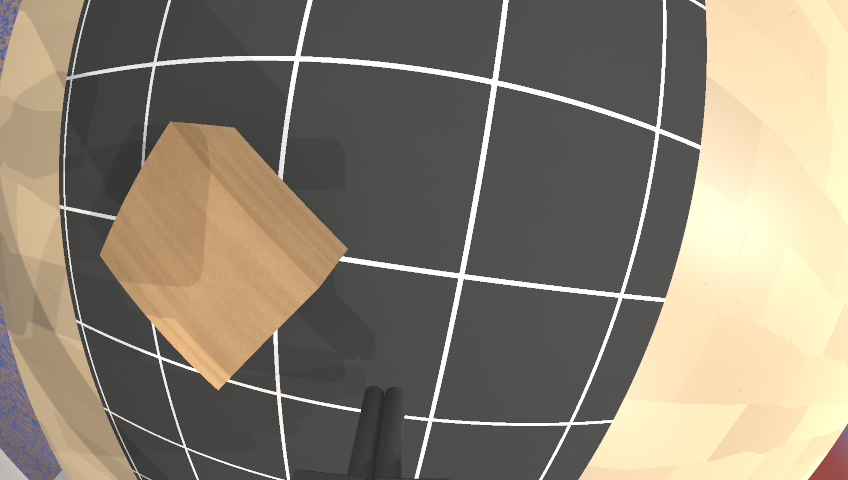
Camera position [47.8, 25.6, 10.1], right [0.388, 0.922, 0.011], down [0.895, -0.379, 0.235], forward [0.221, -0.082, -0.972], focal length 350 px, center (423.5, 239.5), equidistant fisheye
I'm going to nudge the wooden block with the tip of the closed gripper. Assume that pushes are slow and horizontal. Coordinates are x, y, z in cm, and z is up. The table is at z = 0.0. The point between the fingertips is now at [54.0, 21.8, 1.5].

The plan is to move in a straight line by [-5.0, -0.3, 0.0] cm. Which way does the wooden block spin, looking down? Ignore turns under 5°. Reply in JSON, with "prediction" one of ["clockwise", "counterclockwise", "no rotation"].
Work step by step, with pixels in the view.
The push goes from [385, 399] to [297, 264].
In the view, it goes mostly up.
The center of mass is at [217, 252].
The push's line passes right of the center of mass.
Pushing up, right of the center of mass, turns it counterclockwise.
Answer: {"prediction": "counterclockwise"}
